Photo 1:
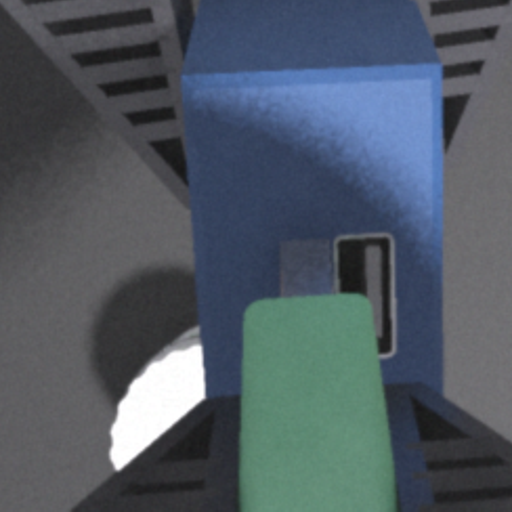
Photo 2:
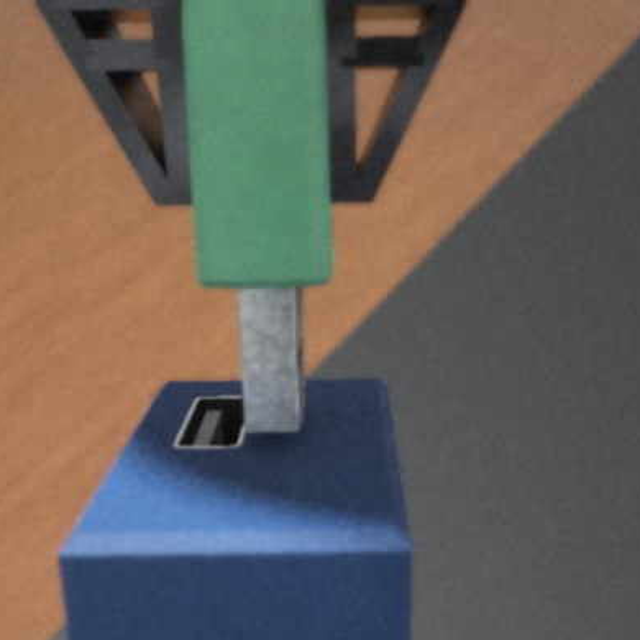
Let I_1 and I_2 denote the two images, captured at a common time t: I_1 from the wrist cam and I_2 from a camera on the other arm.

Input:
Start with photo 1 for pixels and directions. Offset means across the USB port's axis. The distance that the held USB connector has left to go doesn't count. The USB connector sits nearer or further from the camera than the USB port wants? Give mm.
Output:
Nearer, 1.4 mm.
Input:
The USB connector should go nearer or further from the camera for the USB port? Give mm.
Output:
Further, 1.4 mm.
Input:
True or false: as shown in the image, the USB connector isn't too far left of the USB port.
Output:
False
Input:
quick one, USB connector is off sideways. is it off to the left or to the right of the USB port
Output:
to the left
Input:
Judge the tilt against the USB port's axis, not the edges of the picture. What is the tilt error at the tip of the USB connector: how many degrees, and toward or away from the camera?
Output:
6° toward the camera
